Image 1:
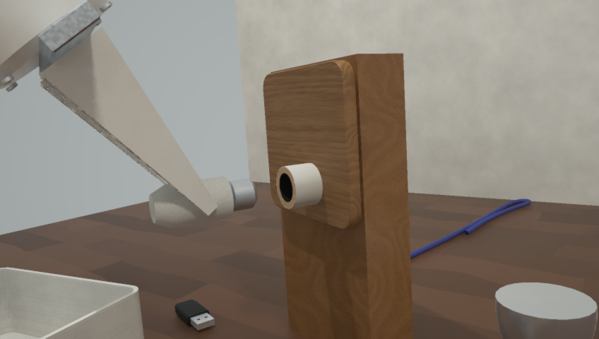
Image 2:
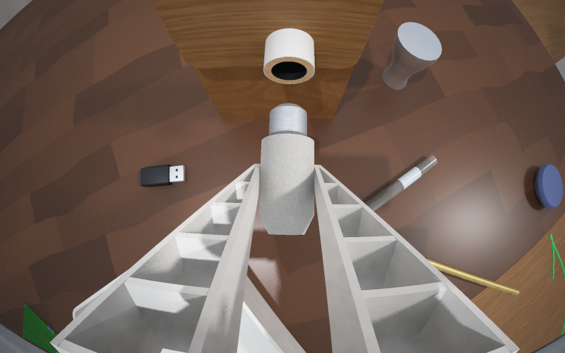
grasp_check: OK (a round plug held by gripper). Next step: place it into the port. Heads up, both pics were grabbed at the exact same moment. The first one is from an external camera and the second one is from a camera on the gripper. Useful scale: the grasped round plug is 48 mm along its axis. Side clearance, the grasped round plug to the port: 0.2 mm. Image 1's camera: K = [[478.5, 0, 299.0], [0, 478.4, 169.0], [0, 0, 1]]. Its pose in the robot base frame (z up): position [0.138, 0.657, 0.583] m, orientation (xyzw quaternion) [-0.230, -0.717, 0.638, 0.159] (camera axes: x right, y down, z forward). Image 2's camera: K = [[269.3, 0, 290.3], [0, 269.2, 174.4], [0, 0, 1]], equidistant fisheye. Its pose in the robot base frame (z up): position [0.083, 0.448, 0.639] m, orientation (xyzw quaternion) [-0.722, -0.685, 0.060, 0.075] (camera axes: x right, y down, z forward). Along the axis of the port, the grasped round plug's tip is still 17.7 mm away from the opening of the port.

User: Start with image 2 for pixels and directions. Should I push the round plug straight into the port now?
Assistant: Yes. It's lined up and straight, so slide it straight in.
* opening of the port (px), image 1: (285, 187)
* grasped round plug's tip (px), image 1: (253, 192)
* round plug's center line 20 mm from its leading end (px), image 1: (213, 199)
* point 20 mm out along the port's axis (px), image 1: (249, 193)
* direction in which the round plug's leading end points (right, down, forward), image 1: [0.88, -0.12, 0.46]
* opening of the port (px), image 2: (289, 71)
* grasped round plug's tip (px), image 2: (288, 108)
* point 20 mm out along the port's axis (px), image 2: (288, 114)
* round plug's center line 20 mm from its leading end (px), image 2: (287, 157)
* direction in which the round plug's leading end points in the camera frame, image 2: [0.01, -0.98, 0.19]
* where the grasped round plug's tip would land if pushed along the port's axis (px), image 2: (289, 71)
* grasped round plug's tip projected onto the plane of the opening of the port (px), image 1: (285, 187)
